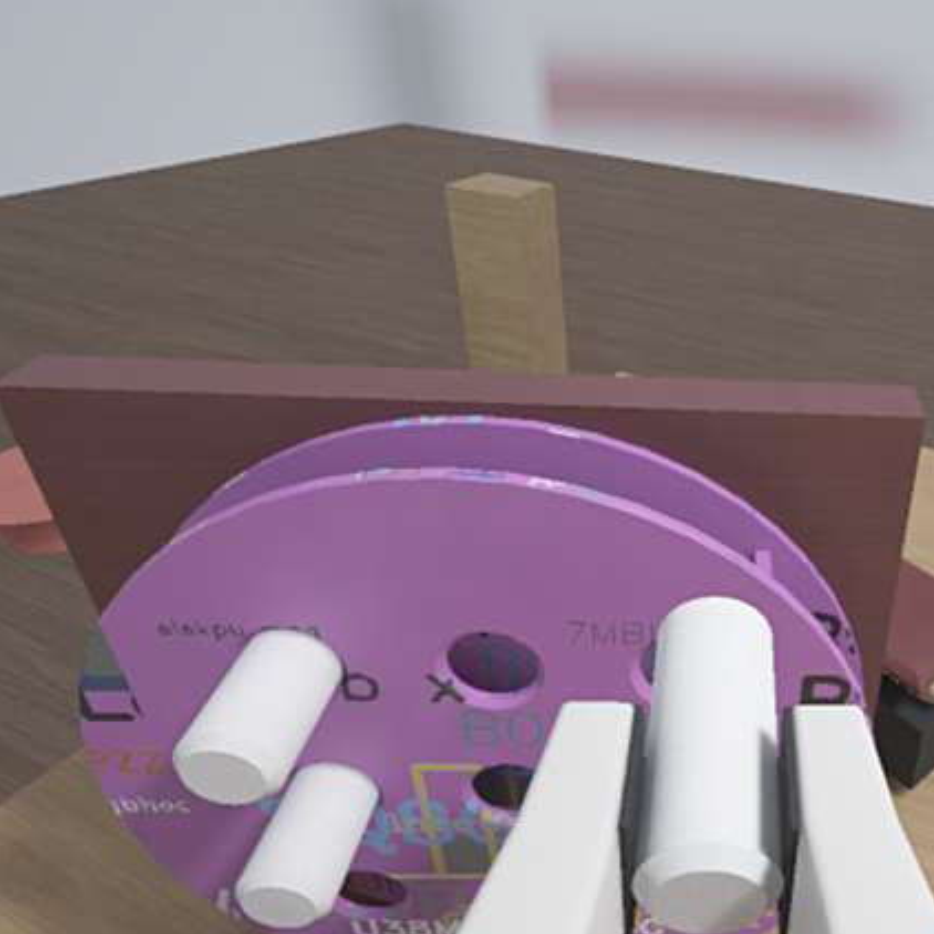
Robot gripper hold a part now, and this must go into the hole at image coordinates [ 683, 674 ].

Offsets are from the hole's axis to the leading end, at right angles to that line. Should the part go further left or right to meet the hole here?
left
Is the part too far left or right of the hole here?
right
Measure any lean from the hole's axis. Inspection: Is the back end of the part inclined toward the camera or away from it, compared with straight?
The back end is inclined 2° away from the camera.
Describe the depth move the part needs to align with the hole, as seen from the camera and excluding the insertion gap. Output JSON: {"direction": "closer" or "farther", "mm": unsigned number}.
{"direction": "farther", "mm": 31.1}
